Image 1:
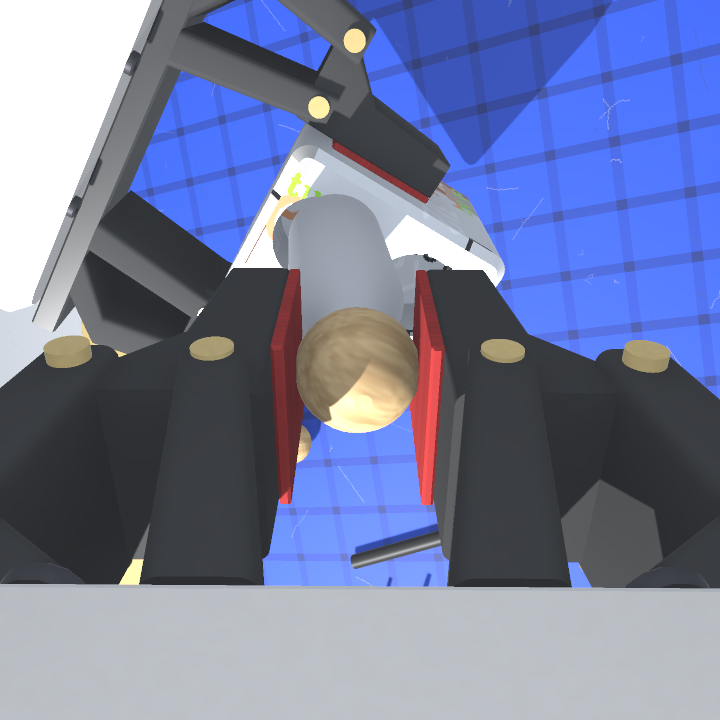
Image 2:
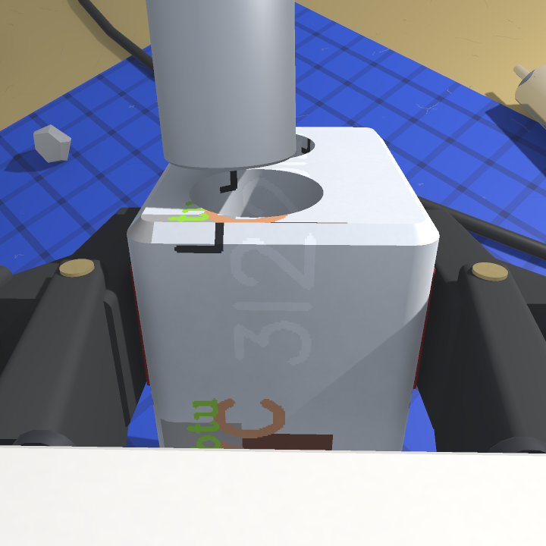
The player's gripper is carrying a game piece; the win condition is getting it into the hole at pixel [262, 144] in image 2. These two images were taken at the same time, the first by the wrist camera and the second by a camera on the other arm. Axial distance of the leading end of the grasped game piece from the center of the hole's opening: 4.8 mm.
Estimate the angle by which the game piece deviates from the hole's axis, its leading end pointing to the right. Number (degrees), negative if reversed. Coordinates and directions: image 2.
1
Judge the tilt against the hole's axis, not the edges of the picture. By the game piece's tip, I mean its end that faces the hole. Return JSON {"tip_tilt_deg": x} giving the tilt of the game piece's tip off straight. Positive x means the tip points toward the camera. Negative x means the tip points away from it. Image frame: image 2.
{"tip_tilt_deg": 5}
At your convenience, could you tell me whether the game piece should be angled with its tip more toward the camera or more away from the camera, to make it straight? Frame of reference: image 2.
Away
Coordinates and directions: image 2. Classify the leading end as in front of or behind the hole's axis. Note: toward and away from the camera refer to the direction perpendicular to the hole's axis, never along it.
In front
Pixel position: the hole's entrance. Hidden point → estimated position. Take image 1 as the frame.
[413, 296]
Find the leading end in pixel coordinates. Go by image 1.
[335, 239]
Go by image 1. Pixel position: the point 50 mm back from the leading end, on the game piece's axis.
[353, 346]
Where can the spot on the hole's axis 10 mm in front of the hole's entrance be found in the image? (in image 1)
[416, 313]
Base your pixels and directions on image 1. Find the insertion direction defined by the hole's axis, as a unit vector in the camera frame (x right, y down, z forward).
[0.00, -0.47, 0.88]
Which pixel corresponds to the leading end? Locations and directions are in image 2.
[230, 155]
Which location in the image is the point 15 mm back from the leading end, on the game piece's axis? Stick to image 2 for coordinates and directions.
[223, 49]
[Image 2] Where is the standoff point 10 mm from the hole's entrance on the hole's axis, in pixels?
[262, 91]
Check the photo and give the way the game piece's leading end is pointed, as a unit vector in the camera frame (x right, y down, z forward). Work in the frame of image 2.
[0.03, 0.91, 0.42]
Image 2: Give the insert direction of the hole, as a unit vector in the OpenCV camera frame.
[0.00, 0.87, 0.50]
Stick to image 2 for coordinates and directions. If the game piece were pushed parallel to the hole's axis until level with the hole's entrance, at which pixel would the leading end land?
[231, 185]
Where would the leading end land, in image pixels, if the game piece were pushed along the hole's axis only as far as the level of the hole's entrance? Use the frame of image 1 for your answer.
[335, 232]
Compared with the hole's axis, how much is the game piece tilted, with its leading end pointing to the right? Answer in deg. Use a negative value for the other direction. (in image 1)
-5
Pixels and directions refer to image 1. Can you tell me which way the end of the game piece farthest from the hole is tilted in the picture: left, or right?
Right
